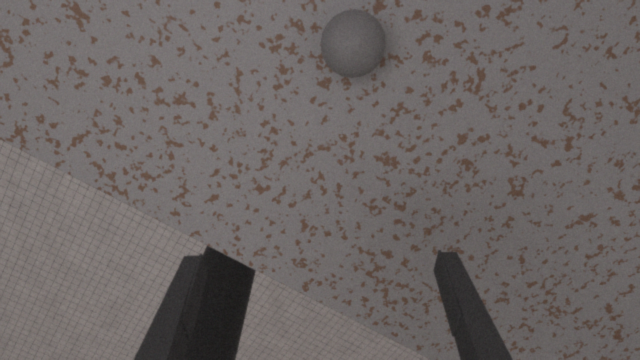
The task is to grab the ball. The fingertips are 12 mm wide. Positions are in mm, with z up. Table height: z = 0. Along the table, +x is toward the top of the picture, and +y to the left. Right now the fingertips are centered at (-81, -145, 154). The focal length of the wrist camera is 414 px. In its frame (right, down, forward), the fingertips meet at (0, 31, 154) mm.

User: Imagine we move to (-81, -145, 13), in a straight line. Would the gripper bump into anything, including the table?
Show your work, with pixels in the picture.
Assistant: Path of the gripper's tip: (320, 262) to (318, 143)
Height above the table: 154 mm to 13 mm
Nothing is in the way.
Answer: No

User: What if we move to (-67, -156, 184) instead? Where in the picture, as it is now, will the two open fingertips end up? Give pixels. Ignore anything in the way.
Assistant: (210, 282) and (502, 277)

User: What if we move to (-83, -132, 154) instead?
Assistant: (168, 267) and (398, 264)
